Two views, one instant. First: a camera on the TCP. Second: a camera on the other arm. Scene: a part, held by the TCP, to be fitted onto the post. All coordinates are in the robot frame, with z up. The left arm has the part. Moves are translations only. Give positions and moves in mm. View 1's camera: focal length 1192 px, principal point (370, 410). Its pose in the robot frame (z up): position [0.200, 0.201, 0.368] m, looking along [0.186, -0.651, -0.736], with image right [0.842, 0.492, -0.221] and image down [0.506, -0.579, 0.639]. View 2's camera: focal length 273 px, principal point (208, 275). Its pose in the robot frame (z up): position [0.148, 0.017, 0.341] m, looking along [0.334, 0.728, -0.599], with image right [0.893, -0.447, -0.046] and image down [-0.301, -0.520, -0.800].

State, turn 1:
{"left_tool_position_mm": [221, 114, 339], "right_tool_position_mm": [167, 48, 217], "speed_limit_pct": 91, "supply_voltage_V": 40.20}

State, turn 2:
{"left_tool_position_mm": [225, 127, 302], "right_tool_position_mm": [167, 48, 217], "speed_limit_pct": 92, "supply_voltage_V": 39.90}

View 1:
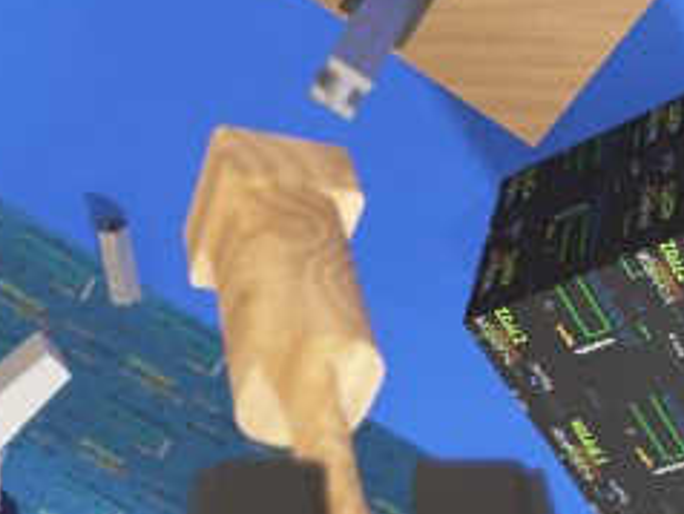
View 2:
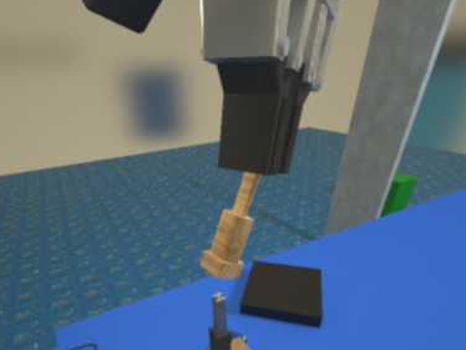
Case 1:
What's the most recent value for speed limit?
92%
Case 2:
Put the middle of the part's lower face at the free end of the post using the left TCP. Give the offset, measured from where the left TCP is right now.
[2, 4, -21]
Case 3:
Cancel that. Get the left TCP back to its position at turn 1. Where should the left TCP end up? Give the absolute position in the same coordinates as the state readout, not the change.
[221, 114, 339]
